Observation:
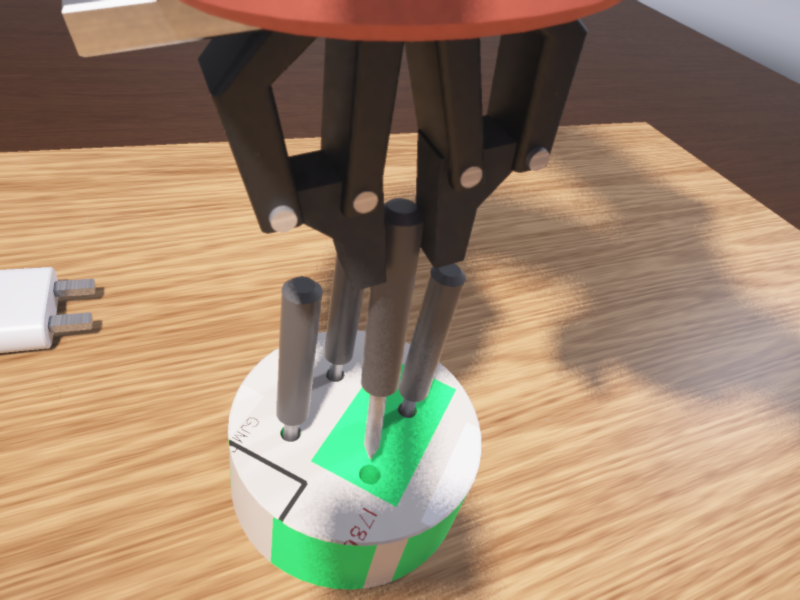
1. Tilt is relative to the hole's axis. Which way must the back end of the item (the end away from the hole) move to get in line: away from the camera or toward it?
Toward it

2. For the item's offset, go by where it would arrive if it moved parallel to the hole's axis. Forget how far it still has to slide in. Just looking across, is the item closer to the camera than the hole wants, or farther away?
closer

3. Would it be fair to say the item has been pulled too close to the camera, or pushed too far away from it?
pulled

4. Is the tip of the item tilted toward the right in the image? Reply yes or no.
yes

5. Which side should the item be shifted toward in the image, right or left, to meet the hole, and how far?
Right, 1.2 mm
